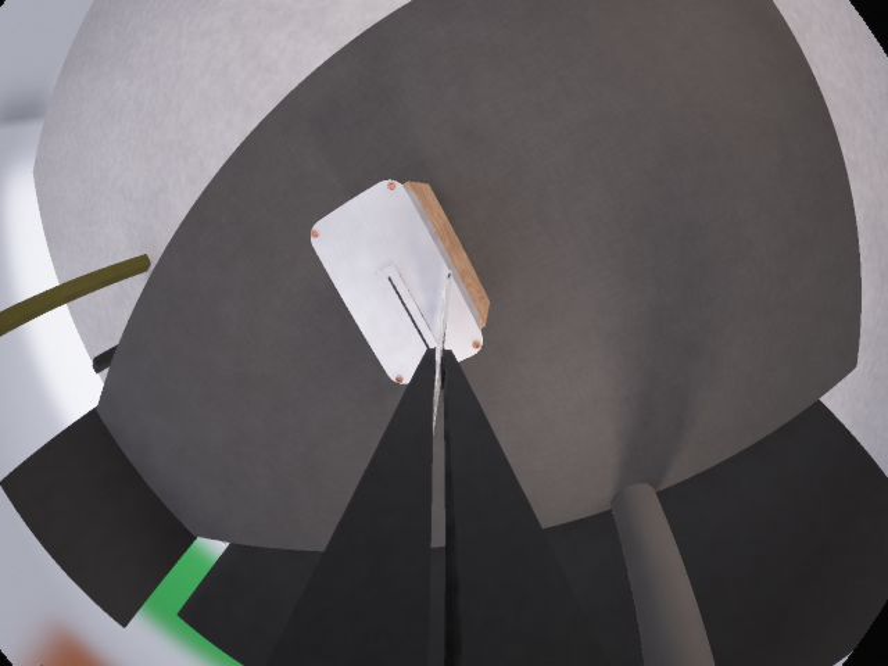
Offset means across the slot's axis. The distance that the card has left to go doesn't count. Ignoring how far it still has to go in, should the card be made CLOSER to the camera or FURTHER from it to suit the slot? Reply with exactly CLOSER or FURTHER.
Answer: FURTHER
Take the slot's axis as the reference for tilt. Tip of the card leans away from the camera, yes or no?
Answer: Yes
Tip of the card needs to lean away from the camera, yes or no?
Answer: No
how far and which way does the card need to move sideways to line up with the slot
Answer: 18.9 mm left
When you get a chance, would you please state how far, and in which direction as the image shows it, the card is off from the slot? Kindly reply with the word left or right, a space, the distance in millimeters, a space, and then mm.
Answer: right 18.9 mm
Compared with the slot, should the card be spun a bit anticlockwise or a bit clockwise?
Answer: anticlockwise
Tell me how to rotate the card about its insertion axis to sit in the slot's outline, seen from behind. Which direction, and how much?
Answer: Counterclockwise, 32.2 degrees
